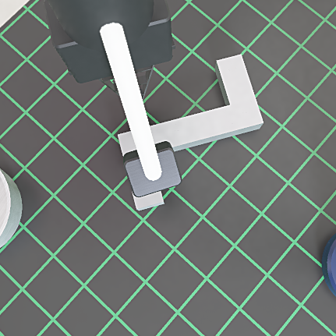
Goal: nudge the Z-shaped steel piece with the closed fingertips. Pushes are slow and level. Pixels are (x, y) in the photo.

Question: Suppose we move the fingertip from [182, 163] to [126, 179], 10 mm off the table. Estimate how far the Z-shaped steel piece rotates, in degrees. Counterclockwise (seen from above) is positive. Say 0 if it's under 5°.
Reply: -9
